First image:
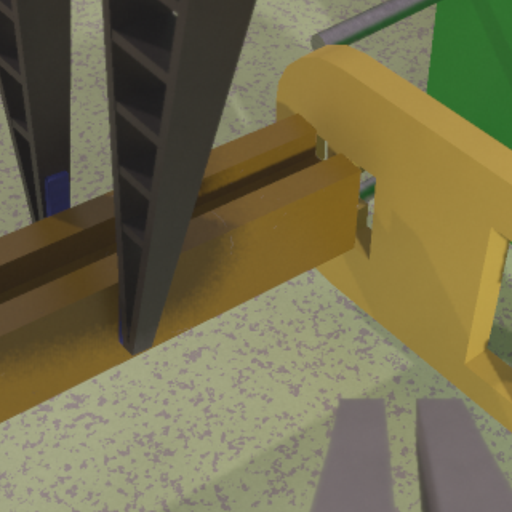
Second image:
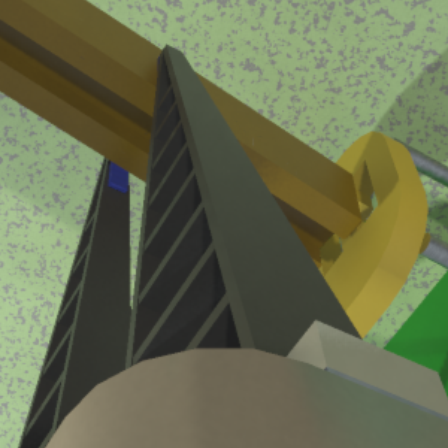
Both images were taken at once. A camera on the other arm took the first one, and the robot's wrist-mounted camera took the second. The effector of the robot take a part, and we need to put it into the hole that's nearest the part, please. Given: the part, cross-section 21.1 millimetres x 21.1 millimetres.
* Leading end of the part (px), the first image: (328, 180)
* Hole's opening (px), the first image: (335, 192)
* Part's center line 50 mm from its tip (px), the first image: (113, 278)
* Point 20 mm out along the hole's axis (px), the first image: (263, 233)
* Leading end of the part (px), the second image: (330, 227)
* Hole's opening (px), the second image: (345, 216)
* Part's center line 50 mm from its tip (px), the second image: (157, 116)
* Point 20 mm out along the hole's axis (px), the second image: (274, 179)
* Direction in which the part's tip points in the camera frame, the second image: [0.83, 0.54, 0.14]
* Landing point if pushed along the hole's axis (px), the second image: (344, 235)
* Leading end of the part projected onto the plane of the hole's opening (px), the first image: (341, 173)

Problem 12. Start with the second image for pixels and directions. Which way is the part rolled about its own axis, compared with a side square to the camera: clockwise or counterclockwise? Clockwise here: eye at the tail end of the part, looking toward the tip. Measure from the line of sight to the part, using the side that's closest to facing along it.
Clockwise

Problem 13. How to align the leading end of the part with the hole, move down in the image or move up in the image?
Up

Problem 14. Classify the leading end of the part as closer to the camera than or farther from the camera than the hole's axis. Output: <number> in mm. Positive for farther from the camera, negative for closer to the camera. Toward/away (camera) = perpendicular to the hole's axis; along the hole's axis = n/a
-5.1

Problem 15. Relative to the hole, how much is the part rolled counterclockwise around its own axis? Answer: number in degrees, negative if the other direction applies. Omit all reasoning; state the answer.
-1

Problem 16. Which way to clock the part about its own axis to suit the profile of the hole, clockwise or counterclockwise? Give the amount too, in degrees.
Counterclockwise, 1°

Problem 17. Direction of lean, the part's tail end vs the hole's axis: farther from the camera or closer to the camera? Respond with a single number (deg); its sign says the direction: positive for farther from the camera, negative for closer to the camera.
-2

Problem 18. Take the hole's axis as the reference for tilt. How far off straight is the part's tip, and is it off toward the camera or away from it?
2°, away from the camera

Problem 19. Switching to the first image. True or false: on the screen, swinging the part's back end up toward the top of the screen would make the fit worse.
True

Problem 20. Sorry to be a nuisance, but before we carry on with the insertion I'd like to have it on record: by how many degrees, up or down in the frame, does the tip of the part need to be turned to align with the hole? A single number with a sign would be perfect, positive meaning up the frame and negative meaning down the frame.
+4°
